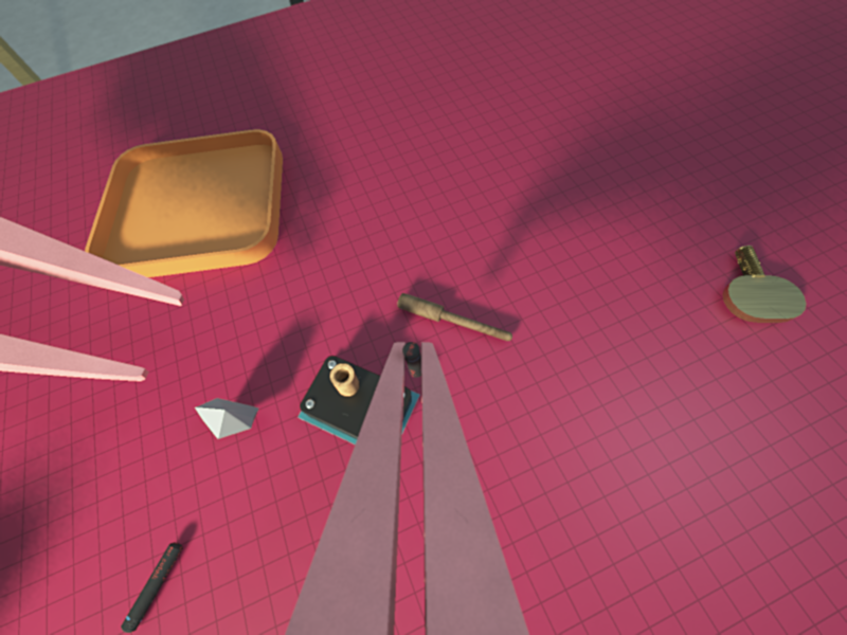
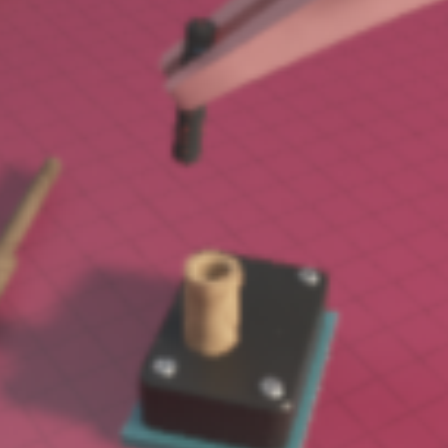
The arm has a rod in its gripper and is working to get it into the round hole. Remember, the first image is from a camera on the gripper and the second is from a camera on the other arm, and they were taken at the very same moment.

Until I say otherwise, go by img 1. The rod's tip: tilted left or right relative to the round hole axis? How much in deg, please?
Right, 5 degrees
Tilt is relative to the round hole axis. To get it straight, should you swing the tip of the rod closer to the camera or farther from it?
closer
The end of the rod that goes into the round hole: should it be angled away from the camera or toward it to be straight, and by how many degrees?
Toward the camera, 3°
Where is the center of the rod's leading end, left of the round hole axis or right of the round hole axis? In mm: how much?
Right, 36.3 mm
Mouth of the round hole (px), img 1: [342, 375]
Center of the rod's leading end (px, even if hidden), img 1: [416, 370]
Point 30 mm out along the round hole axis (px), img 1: [330, 355]
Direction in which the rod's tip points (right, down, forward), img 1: [0.06, 0.35, 0.94]
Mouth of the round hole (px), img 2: [212, 268]
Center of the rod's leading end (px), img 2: [185, 159]
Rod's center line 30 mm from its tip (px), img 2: [197, 54]
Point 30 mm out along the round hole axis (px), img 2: [216, 152]
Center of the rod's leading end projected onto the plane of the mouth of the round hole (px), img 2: [185, 177]
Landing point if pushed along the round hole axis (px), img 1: [417, 373]
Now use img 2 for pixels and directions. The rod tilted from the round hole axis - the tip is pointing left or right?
Left
